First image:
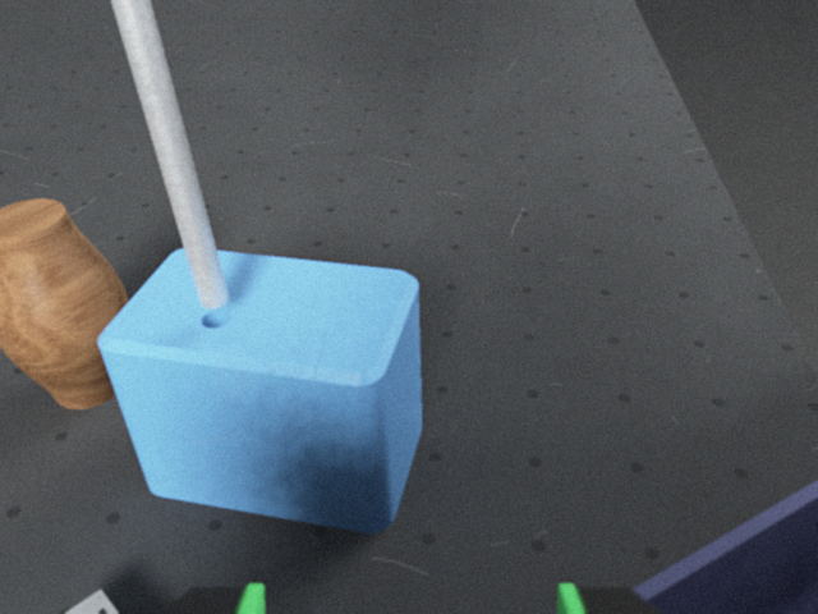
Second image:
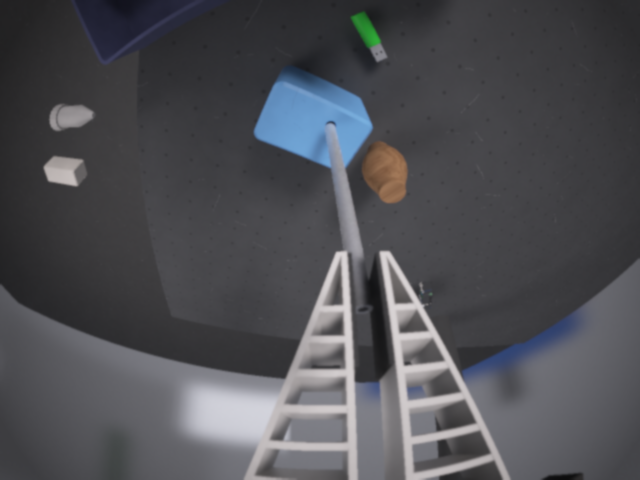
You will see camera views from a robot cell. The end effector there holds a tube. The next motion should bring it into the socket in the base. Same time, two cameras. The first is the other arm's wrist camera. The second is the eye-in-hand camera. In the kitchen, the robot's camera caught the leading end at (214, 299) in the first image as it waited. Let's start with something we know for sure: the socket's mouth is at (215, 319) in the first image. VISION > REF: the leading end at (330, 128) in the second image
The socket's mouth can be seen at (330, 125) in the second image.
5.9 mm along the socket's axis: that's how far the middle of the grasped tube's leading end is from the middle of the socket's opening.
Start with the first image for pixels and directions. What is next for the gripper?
Swing the tube's rear end 2° right, pivoting on its leading end. Shift the tube 1 mm left and 1 mm away from the camera. Then guide it straight in.
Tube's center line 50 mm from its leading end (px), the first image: (151, 74)
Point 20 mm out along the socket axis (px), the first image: (198, 242)
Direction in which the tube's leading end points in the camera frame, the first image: [0.07, 0.80, 0.60]
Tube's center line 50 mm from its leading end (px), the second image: (339, 177)
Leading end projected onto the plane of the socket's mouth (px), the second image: (329, 124)
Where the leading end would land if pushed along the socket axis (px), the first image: (219, 321)
